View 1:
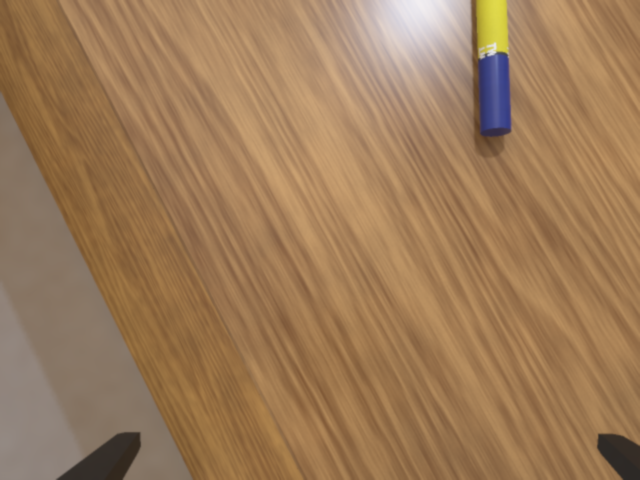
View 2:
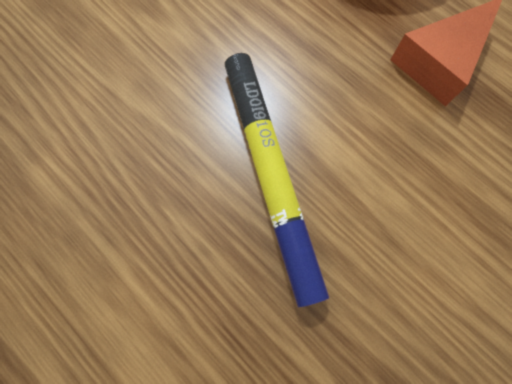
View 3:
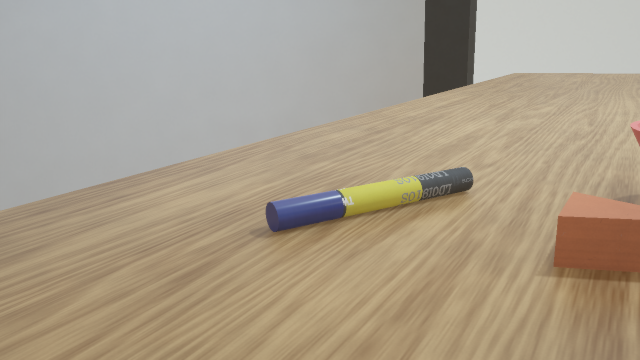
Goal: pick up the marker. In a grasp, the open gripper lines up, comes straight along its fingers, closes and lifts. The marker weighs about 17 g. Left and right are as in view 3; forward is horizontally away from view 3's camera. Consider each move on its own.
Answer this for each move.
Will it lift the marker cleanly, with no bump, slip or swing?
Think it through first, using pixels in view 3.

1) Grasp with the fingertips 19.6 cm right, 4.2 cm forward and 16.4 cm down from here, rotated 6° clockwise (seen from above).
Open fingertips: [328, 171] and [404, 207]
Their height above the table: 0.9 cm
Way in: clear.
The fingers overlap it by 0.8 cm from their tips.
Width at the pads: 1.5 cm
Once gripped, the pads press on it about 5° from head-on.
Weight: about 17 g
Center of mass: [378, 195]
The pads can hold that.
Answer: Yes.

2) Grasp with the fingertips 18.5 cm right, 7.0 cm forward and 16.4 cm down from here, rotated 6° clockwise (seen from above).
Open fingertips: [313, 162] and [378, 193]
Their height above the table: 0.9 cm
Way in: a finger hits the marker at [375, 183].
Answer: No.

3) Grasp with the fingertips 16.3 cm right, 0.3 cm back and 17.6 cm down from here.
Open fingertips: [269, 208] and [356, 259]
Their height above the table: -0.3 cm
Way in: a finger hits the table at [356, 257].
Answer: No.

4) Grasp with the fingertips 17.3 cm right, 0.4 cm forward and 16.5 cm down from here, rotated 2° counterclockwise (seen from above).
Open fingertips: [283, 189] and [379, 231]
Their height above the table: 0.8 cm
Way in: clear.
The fingers overlap it by 0.9 cm from their tips.
Width at the pads: 1.5 cm
Once gripped, the pads press on it head-on.
Weight: about 17 g
Center of mass: [378, 195]
The pads can hold that.
Answer: Yes.

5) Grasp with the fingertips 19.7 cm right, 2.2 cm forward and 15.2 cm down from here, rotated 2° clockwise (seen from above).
Open fingertips: [325, 161] and [418, 195]
Their height above the table: 2.1 cm
Way in: clear.
Between the pads: nothing. They close 0.4 cm short of it.
Answer: No.

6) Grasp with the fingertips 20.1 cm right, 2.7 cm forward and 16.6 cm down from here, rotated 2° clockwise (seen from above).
Open fingertips: [332, 179] and [424, 217]
Their height above the table: 0.7 cm
Way in: clear.
The fingers overlap it by 1.0 cm from their tips.
Width at the pads: 1.5 cm
Once gripped, the pads press on it head-on.
Weight: about 17 g
Center of mass: [378, 195]
The pads can hold that.
Answer: Yes.

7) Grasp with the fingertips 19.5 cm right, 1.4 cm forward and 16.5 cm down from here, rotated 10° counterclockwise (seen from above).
Open fingertips: [309, 186] and [429, 220]
Their height above the table: 0.8 cm
Way in: clear.
The fingers overlap it by 0.9 cm from their tips.
Width at the pads: 1.6 cm
Once gripped, the pads press on it about 10° from head-on.
Weight: about 17 g
Center of mass: [378, 195]
The pads can hold that.
Answer: Yes.

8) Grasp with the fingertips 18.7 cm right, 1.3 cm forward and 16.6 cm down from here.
Open fingertips: [308, 185] and [403, 226]
Their height above the table: 0.7 cm
Way in: clear.
The fingers overlap it by 1.0 cm from their tips.
Width at the pads: 1.5 cm
Once gripped, the pads press on it head-on.
Weight: about 17 g
Center of mass: [378, 195]
The pads can hold that.
Answer: Yes.
